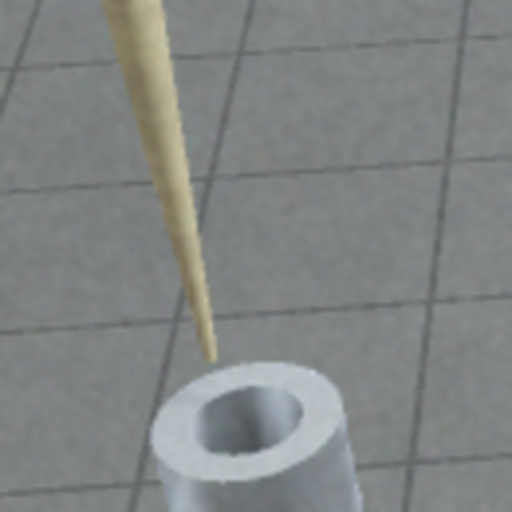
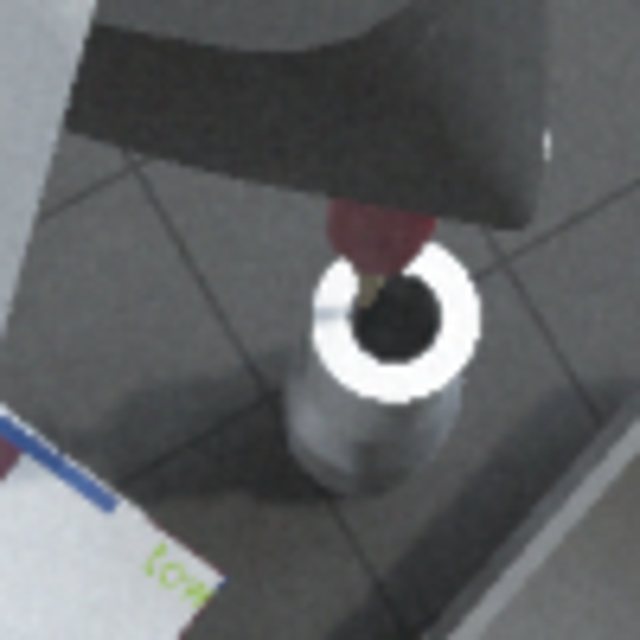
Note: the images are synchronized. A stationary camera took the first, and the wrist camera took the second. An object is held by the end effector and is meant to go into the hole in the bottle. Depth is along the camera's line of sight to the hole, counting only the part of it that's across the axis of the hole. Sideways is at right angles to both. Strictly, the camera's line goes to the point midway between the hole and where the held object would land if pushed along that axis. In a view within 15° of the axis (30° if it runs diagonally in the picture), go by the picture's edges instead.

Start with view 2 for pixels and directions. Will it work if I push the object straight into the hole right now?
Not yet. Move the object 3.4 mm right. Then push it straight in.
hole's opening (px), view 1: (247, 420)
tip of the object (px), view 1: (211, 358)
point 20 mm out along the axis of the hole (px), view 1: (208, 240)
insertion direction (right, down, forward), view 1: [0.02, 0.83, 0.56]
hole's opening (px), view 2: (395, 317)
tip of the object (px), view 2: (363, 303)
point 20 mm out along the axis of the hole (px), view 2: (404, 290)
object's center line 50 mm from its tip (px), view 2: (381, 218)
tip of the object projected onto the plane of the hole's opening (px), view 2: (362, 310)
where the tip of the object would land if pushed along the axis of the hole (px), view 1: (221, 406)
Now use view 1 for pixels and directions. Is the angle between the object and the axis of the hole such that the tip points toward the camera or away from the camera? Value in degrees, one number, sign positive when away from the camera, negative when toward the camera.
0
